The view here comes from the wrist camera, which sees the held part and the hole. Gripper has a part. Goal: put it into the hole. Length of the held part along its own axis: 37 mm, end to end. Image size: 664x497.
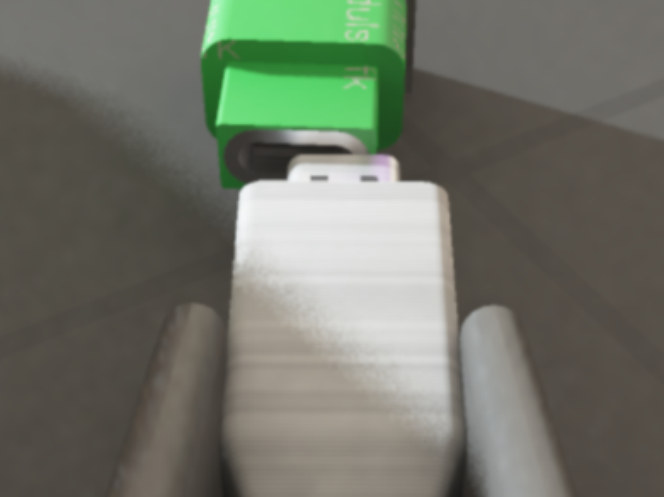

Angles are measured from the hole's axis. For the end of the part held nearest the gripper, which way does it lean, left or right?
right
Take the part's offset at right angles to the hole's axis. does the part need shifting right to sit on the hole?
no
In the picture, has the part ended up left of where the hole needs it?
No
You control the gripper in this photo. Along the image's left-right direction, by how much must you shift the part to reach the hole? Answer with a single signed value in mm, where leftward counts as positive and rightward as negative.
+3.6 mm
